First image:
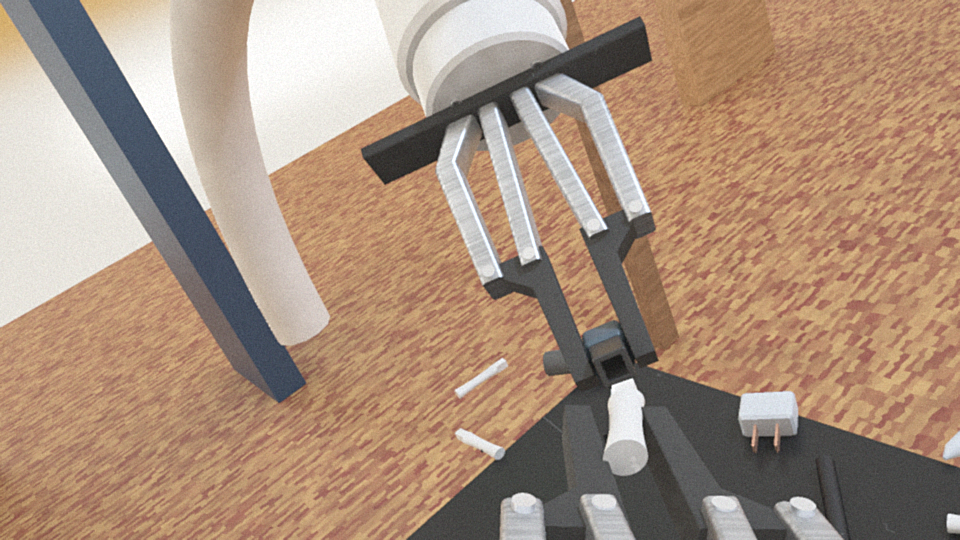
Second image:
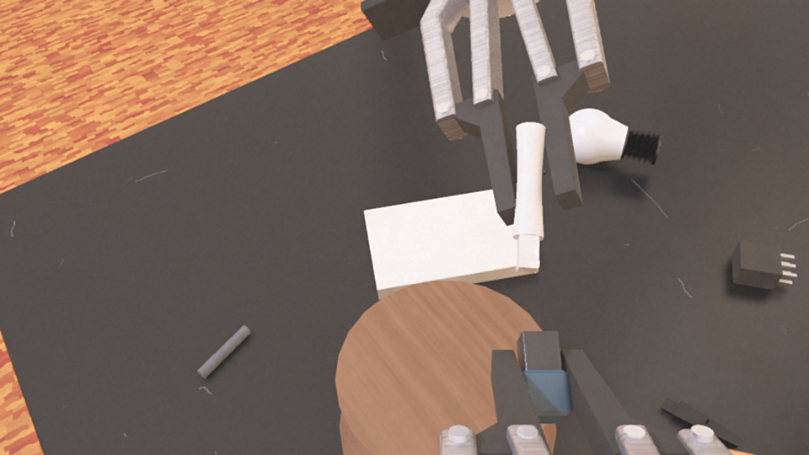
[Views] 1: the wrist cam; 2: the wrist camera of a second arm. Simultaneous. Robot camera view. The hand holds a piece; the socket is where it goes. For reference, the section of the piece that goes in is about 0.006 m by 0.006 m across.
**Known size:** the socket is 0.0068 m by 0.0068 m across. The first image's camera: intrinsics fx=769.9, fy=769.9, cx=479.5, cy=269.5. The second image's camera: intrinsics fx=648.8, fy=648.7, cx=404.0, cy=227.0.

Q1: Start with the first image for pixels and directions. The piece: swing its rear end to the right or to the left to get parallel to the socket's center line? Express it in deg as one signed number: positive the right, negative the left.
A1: 6
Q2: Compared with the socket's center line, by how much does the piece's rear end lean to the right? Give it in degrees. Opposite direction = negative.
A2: -6
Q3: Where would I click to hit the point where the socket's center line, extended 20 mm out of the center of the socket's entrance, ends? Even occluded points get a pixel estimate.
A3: x=623, y=393
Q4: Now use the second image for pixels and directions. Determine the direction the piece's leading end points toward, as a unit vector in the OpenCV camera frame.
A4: [-0.09, 0.94, -0.33]
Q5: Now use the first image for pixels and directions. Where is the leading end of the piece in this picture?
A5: x=626, y=391
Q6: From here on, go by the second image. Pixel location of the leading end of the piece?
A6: x=527, y=270
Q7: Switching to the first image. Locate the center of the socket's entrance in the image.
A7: x=614, y=368
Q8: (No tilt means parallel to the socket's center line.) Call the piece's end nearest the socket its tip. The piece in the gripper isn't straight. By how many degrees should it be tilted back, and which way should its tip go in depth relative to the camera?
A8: 8°, tip toward the camera
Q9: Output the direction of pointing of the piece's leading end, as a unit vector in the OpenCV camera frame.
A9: [0.19, -0.13, 0.97]
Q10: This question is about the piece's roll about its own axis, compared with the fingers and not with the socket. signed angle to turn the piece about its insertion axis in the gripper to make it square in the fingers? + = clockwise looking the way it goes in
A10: +24°
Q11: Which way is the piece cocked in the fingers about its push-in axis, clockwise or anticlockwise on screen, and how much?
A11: anticlockwise, 24°
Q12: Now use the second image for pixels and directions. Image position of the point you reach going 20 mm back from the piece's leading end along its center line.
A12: x=528, y=209
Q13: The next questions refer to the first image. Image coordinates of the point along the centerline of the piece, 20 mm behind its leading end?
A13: x=625, y=414
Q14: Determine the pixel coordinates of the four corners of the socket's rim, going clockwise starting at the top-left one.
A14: x=599, y=362, x=620, y=354, x=629, y=373, x=608, y=382
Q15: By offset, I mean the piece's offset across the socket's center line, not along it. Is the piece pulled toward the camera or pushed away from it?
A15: pulled
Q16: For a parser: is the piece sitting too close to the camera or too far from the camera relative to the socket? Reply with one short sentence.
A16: It is too close to the camera.
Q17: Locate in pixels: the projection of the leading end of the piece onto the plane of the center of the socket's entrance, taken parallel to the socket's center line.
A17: x=617, y=365
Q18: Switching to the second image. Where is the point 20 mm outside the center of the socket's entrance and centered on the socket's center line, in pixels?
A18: x=530, y=273
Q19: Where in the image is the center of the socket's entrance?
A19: x=536, y=336
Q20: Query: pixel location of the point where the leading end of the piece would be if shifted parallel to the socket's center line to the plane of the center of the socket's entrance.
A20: x=533, y=335
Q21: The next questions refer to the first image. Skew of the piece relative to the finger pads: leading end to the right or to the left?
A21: right
